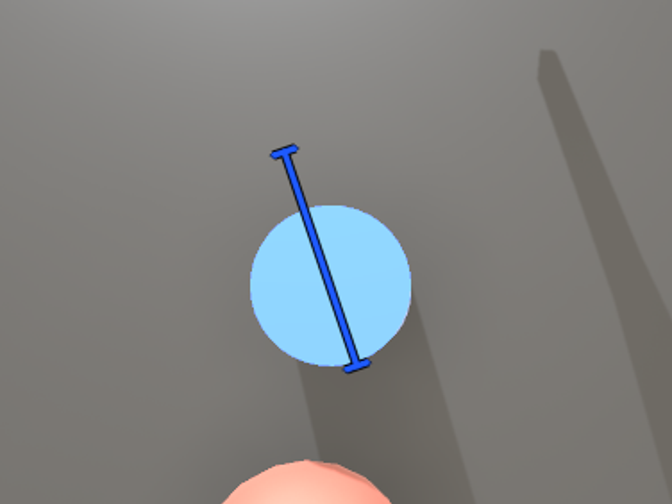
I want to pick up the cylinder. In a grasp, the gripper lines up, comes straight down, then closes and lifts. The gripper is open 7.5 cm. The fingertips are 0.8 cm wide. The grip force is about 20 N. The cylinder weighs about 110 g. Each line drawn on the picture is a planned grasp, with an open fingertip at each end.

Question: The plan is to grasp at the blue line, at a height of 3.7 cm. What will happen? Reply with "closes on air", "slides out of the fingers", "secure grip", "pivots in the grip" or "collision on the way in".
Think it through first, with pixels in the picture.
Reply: Open fingertips: (284, 151) and (356, 365)
Way in: clear.
The fingers overlap it by 3.0 cm from their tips.
Width at the pads: 4.7 cm
Once gripped, the pads press on it head-on.
Weight: about 110 g
Center of mass: (339, 289), 0.2 cm horizontally from the middle of where it's gripped
The pads can hold that.
Answer: secure grip
